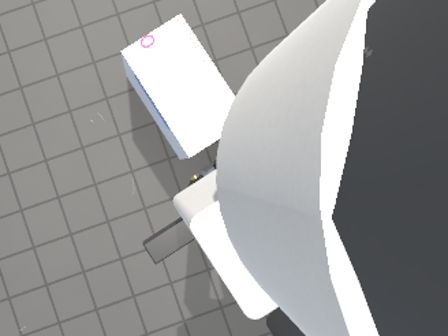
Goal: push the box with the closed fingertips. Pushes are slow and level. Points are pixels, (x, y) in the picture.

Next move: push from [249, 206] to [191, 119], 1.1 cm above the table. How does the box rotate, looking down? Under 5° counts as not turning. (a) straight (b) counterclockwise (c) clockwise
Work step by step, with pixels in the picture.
In the picture, it goes mostly up.
The center of mass is at [180, 95]. Projected to the push's height, it's at [178, 100].
The push's line passes through the center of mass.
Pushing up, through the center of mass, slides it with almost no turn.
Answer: a
